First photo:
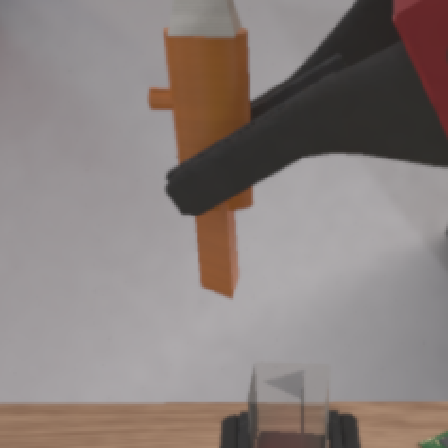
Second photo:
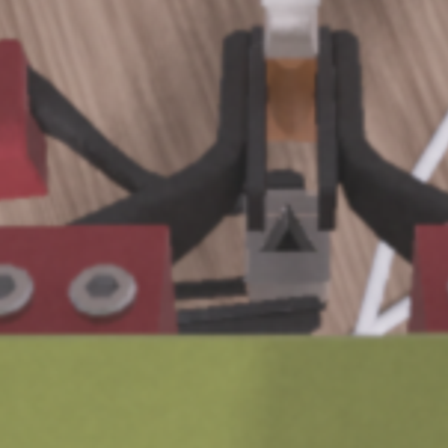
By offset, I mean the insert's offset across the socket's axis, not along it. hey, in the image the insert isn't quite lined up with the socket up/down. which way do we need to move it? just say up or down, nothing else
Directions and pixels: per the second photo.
down
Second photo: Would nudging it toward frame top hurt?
Yes
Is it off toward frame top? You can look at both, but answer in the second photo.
Yes
